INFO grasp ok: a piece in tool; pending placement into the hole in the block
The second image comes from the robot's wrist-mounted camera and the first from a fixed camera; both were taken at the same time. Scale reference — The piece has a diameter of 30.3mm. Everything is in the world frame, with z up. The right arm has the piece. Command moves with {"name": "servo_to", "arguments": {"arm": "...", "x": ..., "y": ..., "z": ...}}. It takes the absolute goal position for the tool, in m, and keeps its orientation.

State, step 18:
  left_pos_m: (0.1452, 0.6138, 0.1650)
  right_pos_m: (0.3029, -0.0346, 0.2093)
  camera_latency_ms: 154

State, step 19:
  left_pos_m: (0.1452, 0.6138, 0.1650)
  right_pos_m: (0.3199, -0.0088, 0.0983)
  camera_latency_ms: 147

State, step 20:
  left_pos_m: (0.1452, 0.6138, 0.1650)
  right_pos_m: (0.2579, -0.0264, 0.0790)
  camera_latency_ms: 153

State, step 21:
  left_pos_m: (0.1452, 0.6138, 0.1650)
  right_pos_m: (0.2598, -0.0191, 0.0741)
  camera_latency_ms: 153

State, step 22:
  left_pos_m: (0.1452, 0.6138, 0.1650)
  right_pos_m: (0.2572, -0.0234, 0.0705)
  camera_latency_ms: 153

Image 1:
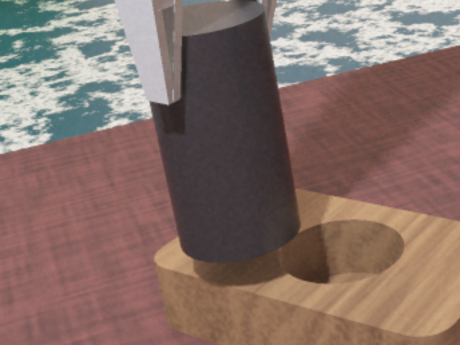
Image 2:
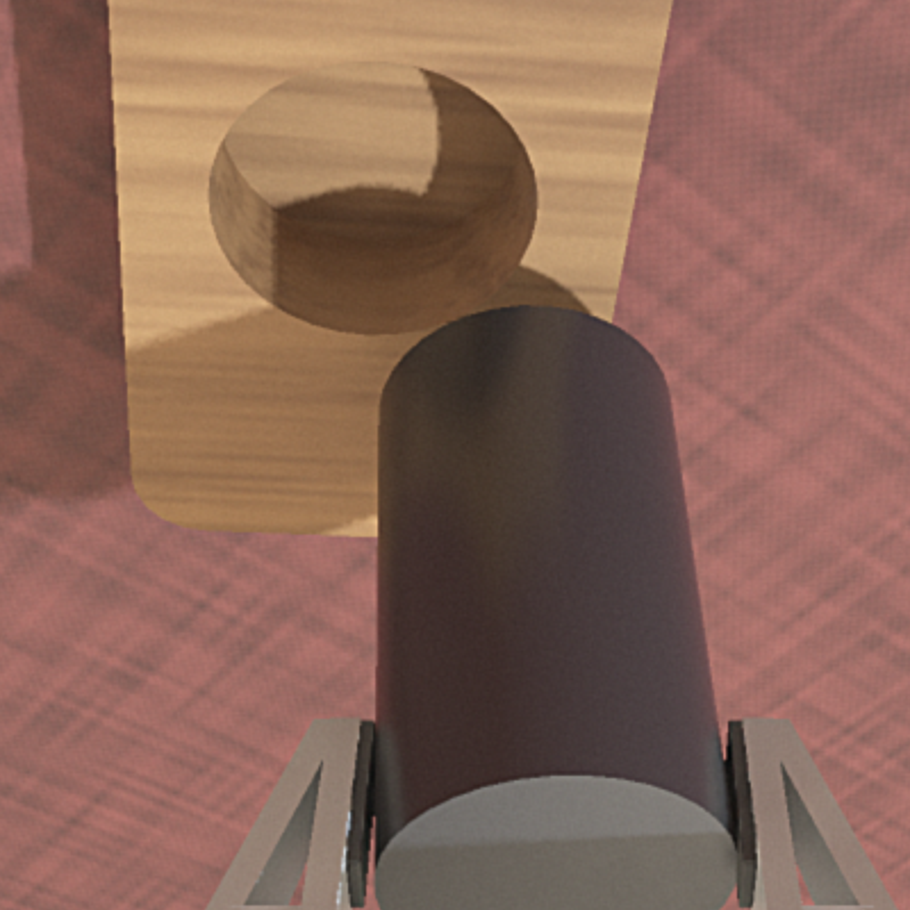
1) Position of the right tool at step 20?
(0.2579, -0.0264, 0.0790)
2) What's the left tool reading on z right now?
0.1650
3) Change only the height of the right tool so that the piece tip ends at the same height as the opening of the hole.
{"name": "servo_to", "arguments": {"arm": "right", "x": 0.2572, "y": -0.0234, "z": 0.0607}}
